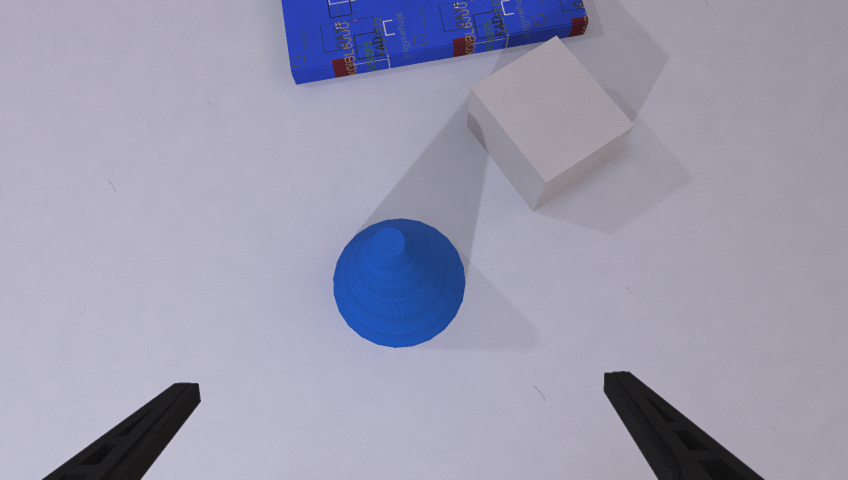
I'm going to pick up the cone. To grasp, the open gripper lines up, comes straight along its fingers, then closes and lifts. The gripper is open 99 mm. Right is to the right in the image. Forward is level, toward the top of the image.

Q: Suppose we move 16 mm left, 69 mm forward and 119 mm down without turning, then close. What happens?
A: It's held firmly, and lifts cleanly.
